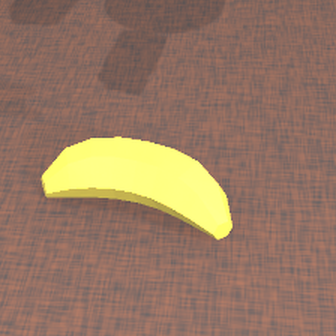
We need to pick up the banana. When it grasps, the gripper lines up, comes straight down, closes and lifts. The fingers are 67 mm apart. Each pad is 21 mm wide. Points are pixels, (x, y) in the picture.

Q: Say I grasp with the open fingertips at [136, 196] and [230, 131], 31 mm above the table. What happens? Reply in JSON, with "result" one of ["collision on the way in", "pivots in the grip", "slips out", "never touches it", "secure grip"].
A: {"result": "never touches it"}
